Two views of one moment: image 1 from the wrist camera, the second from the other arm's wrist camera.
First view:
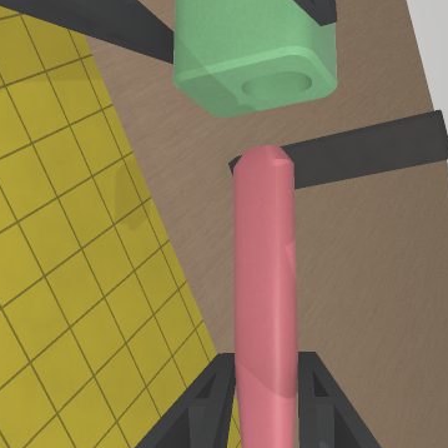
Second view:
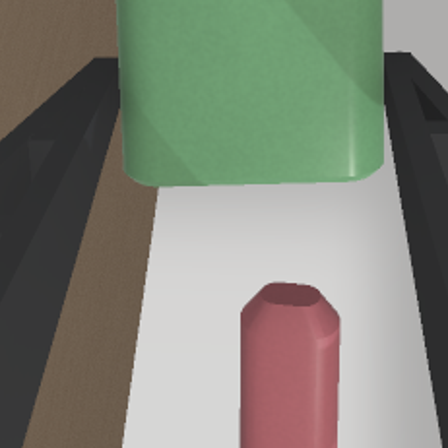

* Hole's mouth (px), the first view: (276, 85)
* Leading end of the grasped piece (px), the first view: (263, 150)
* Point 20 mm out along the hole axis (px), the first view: (277, 159)
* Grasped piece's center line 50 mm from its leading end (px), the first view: (266, 366)
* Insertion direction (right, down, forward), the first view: [-0.01, -0.97, 0.26]
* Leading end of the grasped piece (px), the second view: (290, 294)
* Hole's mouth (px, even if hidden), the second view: (290, 147)
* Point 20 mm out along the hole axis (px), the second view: (293, 268)
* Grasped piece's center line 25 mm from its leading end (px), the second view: (288, 437)
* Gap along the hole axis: 20.0 mm
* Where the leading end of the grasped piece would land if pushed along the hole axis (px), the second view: (287, 167)
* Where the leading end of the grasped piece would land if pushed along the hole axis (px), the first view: (262, 73)
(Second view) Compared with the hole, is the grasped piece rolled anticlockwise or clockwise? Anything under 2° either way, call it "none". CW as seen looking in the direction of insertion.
Anticlockwise
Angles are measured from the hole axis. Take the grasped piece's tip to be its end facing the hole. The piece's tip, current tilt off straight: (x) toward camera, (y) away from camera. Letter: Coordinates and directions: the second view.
x
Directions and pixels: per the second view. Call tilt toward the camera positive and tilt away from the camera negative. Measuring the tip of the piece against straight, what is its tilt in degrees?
+4°
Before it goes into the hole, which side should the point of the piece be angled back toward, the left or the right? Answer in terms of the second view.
It should be angled back toward the left.
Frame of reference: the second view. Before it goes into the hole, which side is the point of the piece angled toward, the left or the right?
It's angled toward the right.
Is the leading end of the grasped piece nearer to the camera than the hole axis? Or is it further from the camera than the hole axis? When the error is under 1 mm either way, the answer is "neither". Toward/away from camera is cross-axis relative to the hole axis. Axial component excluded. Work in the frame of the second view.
Nearer
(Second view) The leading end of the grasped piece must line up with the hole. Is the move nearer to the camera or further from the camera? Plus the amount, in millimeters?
Further, 7.4 mm
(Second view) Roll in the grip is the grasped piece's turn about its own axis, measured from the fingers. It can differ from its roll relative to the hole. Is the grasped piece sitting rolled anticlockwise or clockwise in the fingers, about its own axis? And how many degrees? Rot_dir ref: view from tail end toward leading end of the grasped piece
Anticlockwise, 31°
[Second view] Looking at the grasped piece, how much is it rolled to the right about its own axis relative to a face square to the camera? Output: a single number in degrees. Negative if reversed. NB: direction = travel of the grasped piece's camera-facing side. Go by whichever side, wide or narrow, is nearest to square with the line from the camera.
-7
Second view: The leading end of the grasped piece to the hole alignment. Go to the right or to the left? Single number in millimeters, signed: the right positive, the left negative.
0.5
